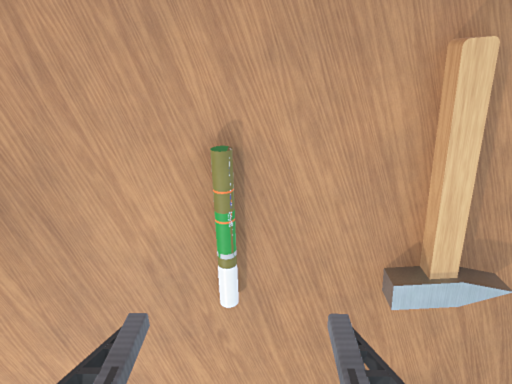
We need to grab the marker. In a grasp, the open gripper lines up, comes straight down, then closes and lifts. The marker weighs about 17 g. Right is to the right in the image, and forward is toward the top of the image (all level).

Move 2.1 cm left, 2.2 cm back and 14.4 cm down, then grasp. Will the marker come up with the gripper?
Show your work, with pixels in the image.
Open fingertips: (182, 205) and (267, 205)
Their height above the table: 0.6 cm
Way in: clear.
The fingers overlap it by 1.0 cm from their tips.
Width at the pads: 1.5 cm
Once gripped, the pads press on it head-on.
Weight: about 17 g
Center of mass: (225, 232), 2.3 cm horizontally from the middle of where it's gripped
The pads can hold that.
Answer: Yes
